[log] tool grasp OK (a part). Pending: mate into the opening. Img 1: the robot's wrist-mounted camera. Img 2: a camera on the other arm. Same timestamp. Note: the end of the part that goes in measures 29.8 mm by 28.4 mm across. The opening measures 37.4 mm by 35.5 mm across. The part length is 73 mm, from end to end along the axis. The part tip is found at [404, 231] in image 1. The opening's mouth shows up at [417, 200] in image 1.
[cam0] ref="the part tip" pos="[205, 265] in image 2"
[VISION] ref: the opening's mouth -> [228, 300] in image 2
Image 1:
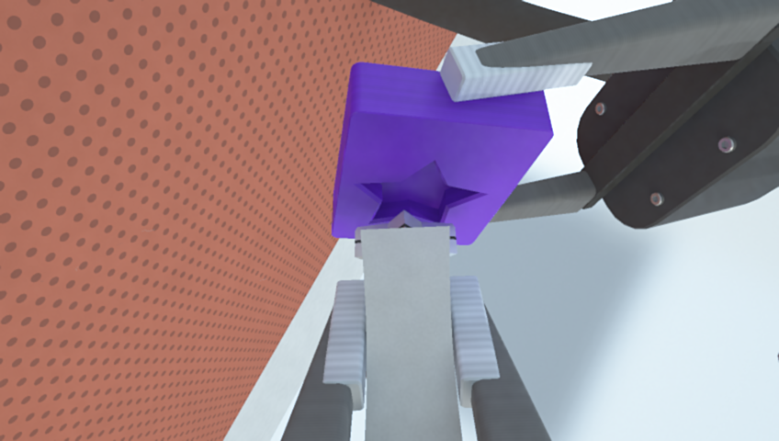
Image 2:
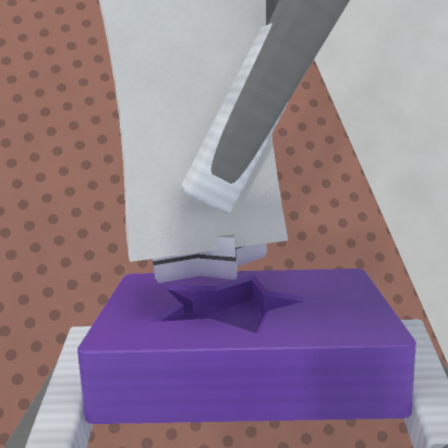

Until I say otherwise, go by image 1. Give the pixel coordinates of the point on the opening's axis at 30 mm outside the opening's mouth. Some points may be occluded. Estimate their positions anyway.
[422, 293]
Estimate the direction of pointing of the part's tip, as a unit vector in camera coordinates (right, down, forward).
[-0.02, -0.91, 0.42]
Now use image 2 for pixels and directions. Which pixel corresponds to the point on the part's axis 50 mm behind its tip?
[183, 48]
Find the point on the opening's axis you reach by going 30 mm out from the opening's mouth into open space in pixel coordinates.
[224, 176]
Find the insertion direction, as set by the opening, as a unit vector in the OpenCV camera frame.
[0.03, 0.97, 0.26]
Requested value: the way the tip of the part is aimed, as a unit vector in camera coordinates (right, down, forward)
[0.08, 0.96, 0.27]
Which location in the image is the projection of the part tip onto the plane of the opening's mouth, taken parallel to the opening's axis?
[206, 296]
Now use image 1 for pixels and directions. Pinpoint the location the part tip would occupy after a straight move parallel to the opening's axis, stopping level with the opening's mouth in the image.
[404, 208]
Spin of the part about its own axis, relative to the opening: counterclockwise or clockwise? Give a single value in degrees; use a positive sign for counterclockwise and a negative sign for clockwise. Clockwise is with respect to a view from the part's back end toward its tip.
13
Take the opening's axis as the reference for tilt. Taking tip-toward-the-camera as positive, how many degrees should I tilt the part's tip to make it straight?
-3 degrees
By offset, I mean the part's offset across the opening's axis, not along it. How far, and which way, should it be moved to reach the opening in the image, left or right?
4.2 mm right
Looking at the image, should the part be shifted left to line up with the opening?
No
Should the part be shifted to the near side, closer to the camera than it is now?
Yes
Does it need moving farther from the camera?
No.
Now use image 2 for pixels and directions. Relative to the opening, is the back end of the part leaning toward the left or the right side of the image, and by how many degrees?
Toward the left side, 3 degrees
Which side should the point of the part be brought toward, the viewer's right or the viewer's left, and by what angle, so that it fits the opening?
The viewer's left, 3°
